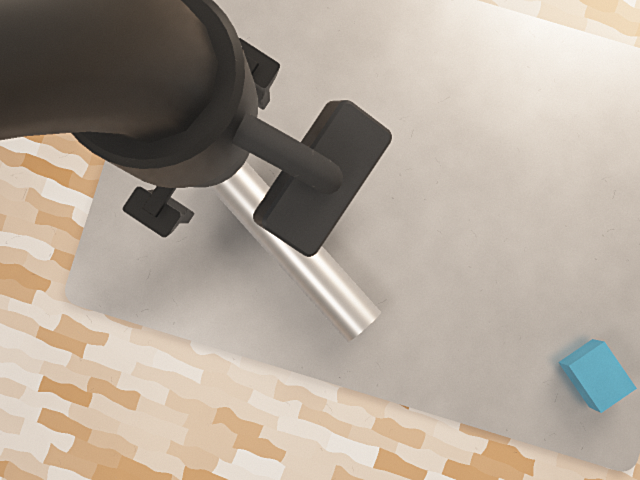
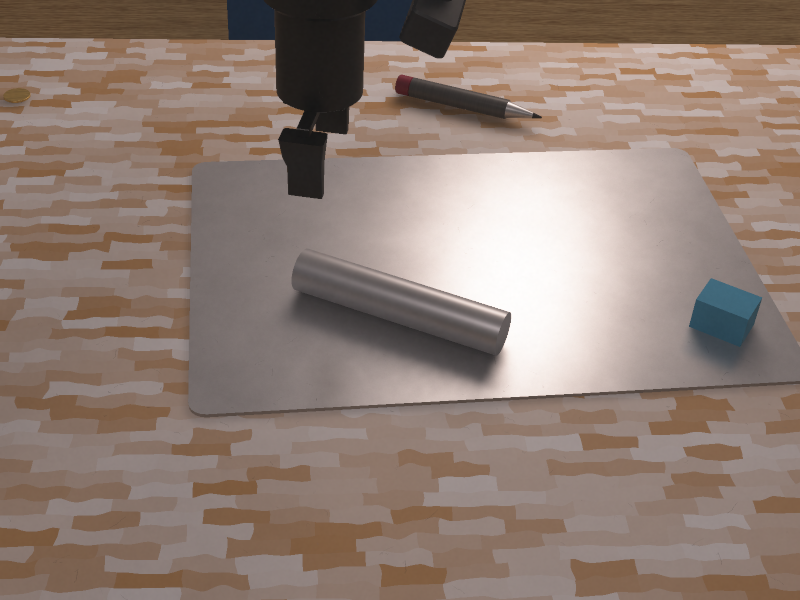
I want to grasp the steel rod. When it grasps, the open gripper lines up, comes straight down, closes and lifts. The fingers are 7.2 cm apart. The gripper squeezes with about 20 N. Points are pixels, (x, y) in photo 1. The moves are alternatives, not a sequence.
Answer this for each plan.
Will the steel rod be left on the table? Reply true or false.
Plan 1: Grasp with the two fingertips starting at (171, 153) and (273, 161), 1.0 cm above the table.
true
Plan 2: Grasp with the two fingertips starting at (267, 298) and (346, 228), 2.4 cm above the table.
true
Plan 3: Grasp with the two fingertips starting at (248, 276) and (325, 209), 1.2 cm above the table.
false
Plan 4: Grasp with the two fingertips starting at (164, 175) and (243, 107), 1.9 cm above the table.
true
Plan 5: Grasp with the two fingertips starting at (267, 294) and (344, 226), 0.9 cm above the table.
false
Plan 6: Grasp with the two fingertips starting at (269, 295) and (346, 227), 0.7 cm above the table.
false
